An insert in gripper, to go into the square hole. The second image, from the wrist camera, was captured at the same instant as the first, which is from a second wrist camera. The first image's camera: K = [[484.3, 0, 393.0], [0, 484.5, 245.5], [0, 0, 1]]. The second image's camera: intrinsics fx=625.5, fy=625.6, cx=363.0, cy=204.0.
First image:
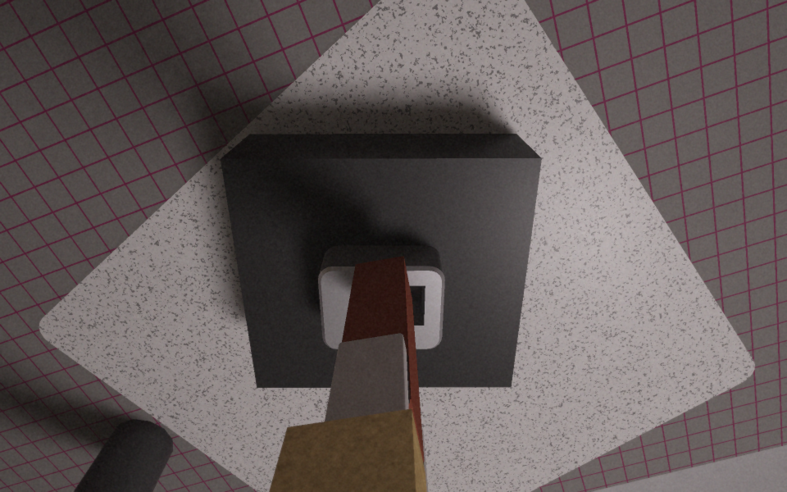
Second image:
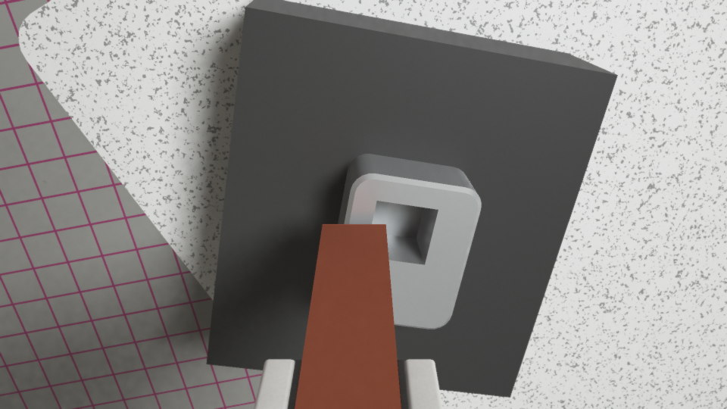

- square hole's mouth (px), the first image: (401, 306)
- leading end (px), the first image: (384, 281)
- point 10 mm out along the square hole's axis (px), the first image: (401, 317)
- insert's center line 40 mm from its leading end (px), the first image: (382, 327)
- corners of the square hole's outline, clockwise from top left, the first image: (377, 286), (425, 285), (424, 325), (378, 325)
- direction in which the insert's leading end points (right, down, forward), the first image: [0.00, -0.37, 0.93]
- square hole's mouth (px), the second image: (401, 233)
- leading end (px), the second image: (354, 252)
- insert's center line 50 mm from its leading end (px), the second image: (352, 331)
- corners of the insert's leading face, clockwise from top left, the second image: (322, 224), (386, 224), (385, 280), (323, 280)
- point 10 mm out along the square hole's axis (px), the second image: (404, 245)
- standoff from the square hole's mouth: 4.5 mm
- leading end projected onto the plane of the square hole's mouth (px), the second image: (353, 247)
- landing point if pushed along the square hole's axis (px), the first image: (384, 277)
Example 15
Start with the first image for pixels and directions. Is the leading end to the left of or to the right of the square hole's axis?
left
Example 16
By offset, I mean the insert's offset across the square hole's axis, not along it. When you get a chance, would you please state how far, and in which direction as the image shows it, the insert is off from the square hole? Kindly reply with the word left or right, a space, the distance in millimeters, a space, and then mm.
left 8.1 mm
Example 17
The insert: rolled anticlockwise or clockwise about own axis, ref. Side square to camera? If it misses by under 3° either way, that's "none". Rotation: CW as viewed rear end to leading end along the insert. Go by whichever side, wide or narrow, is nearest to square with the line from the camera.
anticlockwise
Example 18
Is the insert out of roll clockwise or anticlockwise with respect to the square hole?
anticlockwise
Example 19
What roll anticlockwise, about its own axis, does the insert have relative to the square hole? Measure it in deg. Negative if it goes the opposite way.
10
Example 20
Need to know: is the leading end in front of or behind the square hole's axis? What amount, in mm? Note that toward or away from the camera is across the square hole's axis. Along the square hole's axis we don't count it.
in front, 16.2 mm
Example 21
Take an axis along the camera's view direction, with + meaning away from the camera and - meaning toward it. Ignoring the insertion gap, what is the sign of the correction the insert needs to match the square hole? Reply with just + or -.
+
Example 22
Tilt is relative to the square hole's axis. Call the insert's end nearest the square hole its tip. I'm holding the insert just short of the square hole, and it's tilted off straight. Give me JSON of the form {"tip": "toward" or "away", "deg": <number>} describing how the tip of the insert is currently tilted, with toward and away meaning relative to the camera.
{"tip": "away", "deg": 4}
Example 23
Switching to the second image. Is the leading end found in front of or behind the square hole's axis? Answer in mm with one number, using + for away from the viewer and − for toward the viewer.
1.8
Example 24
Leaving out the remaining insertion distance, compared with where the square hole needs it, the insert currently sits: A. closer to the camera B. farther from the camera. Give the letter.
B
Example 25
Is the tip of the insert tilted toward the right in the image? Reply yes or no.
yes
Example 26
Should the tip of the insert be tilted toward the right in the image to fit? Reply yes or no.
no
